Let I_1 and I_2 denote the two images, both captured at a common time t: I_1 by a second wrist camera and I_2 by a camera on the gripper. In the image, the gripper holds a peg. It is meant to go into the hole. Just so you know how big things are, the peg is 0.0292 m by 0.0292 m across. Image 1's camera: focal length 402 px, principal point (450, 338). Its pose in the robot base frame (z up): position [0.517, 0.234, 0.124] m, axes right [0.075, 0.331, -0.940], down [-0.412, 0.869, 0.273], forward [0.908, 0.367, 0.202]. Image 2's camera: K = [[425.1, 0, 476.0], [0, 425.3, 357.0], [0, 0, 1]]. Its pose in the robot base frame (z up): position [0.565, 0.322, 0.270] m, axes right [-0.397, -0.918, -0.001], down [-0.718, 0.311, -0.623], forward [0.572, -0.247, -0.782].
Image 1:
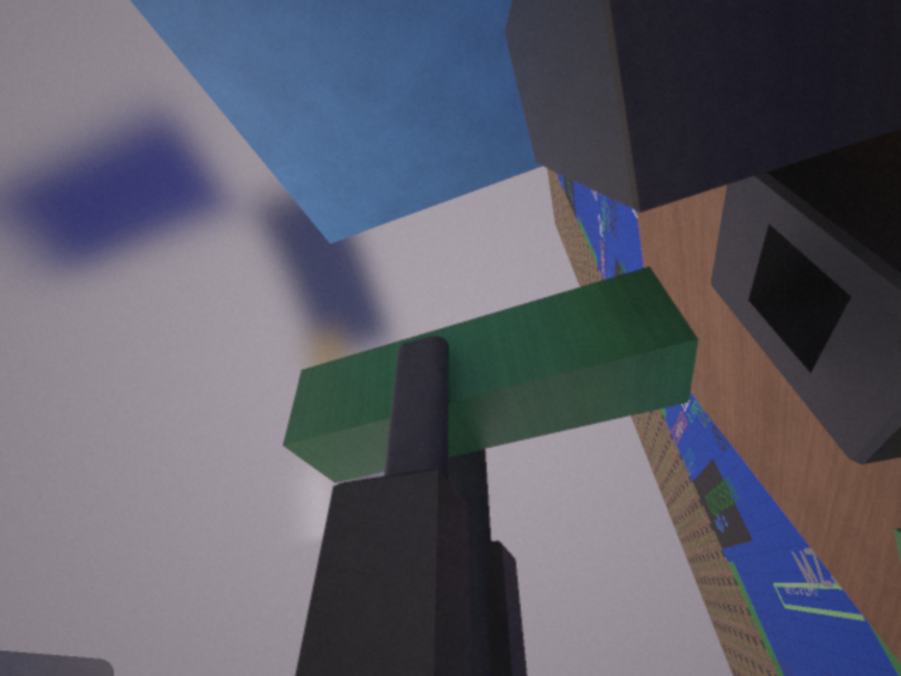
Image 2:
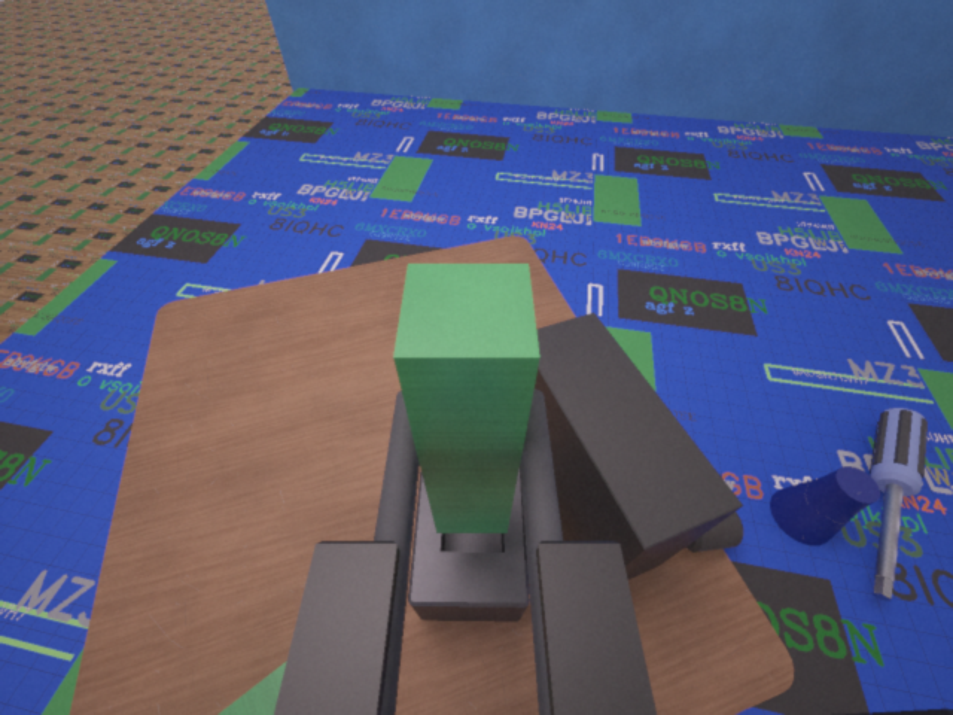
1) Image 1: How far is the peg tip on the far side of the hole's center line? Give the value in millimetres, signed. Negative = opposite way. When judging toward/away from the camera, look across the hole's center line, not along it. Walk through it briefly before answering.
Image 1: tip at (669, 334), hole at (789, 298)
Image 2: tip at (472, 498), hole at (472, 519)
Let g be the gap along the axis, d the offset away from image 1's camera, and s the offset downward in image 1
s ≈ 1.1 mm
In image 1 it looks 28.0 mm out along the axis: 0.88 g + 0.47 d = 28.0
In image 2 it looks -0.1 mm across the axis (right is positive): -0.78 d - 0.63 s = -0.1
Solving: g = 32.2 mm, d = -0.8 mm
Answer: -0.8
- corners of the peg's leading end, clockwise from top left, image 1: (649, 265), (698, 339), (689, 402), (648, 331)
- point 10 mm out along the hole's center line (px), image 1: (750, 309)
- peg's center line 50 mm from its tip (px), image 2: (470, 445)
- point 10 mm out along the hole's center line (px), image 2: (472, 512)
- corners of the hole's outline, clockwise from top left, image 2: (443, 489), (502, 489), (504, 552), (440, 552)
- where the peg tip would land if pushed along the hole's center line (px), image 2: (472, 522)
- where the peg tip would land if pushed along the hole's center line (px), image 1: (792, 302)
